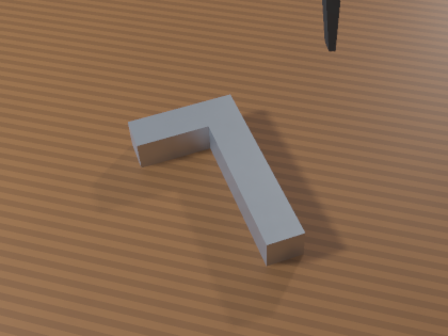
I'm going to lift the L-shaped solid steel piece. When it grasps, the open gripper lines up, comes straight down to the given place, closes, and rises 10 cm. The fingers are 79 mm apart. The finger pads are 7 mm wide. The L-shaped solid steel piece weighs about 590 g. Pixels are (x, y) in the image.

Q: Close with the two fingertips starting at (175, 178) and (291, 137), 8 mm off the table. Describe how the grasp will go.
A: It's held firmly, and lifts cleanly.
